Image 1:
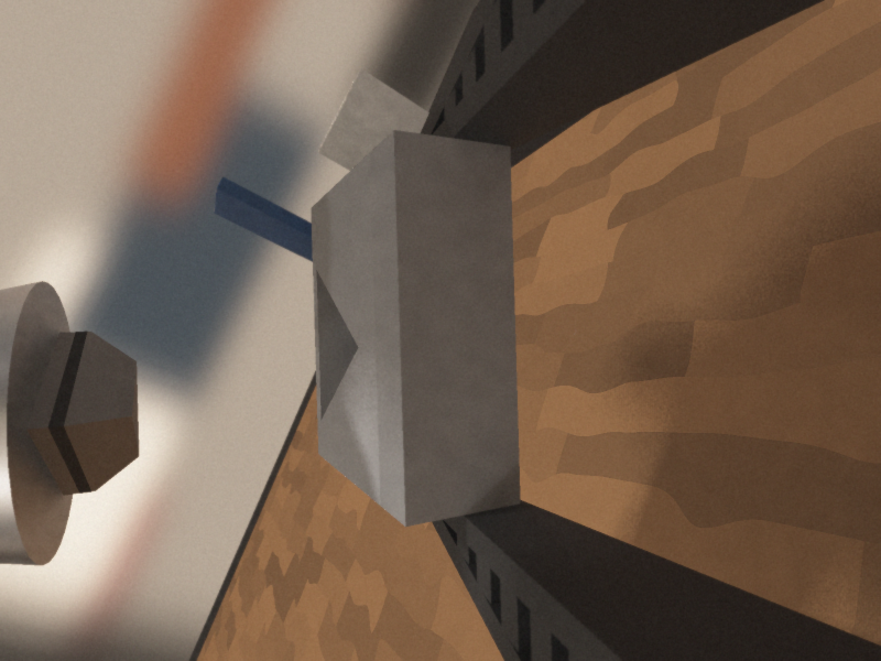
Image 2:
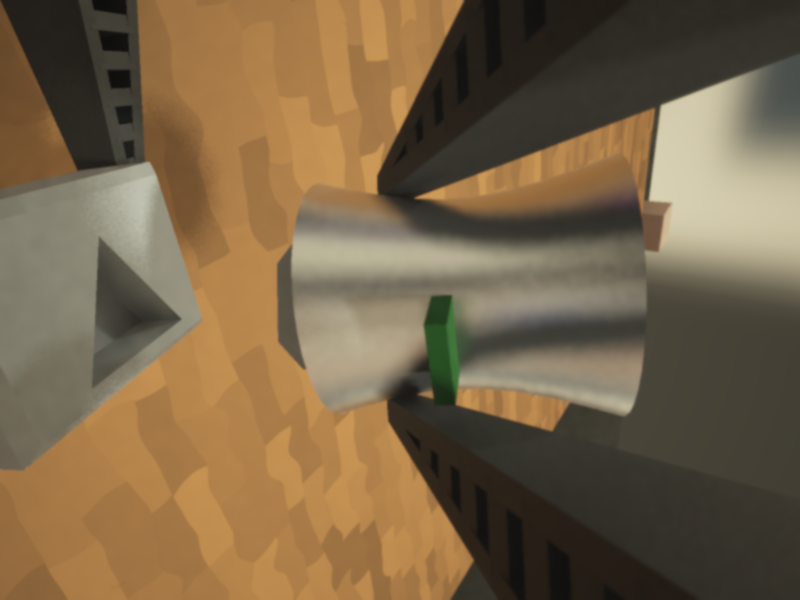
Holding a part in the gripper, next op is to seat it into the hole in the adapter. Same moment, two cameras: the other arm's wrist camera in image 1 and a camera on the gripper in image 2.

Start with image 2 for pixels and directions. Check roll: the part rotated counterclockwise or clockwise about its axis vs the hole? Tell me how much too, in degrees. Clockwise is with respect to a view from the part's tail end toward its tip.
Counterclockwise, 2°
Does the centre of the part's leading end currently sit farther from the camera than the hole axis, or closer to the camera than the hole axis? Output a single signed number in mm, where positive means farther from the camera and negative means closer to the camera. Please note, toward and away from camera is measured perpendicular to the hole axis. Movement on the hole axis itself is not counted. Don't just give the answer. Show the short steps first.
Image 2: tip at (287, 303), hole at (128, 314)
Image 1: tip at (136, 410), hole at (329, 345)
Let g be the gap along the axis, d the offset away from image 2's camera, and s the offset downward in image 2
s ≈ -0.7 mm
In image 2 it looks 25.2 mm out along the axis: 0.75 g + 0.66 d = 25.2
In image 1 it looks 7.8 mm across the axis (down is positive): 0.9 d - 0.43 s = 7.8
Solving: g = 26.3 mm, d = 8.3 mm
Answer: 8.3
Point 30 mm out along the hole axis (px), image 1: (99, 355)
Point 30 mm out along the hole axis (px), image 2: (286, 307)
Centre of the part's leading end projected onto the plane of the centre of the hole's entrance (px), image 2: (161, 309)
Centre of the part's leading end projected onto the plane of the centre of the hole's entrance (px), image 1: (327, 395)
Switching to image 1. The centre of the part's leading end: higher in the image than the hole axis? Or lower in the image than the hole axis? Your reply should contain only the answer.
Lower
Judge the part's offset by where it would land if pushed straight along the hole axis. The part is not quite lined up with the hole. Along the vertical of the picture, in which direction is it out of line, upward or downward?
Downward
